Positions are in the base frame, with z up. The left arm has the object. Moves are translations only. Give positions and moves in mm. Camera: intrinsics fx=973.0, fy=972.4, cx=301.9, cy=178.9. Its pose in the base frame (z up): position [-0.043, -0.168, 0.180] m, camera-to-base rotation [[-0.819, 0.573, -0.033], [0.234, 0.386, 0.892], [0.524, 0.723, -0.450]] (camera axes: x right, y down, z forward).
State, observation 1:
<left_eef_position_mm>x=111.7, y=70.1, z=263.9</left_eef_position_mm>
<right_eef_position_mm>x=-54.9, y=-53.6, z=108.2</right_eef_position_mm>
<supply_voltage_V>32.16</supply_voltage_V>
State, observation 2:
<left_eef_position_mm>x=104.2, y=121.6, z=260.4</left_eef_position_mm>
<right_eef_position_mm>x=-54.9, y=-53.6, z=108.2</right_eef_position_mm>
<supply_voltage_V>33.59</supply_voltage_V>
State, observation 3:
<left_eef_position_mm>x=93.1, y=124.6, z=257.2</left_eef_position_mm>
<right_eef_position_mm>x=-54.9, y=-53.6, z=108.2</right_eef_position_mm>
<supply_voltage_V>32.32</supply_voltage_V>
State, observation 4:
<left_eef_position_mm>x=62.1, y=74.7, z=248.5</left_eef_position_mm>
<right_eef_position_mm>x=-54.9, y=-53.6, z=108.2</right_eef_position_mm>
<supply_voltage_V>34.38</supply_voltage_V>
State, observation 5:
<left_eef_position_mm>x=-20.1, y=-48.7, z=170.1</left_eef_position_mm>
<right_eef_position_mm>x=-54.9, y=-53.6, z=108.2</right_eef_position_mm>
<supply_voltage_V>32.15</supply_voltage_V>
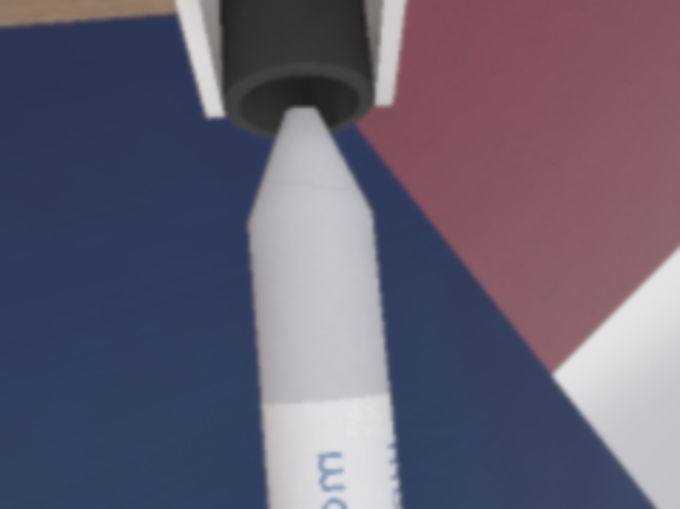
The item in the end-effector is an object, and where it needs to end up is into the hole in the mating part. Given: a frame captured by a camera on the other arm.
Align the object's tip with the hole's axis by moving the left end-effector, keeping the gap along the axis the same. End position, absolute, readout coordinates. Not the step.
x=-19.5, y=-45.5, z=169.7
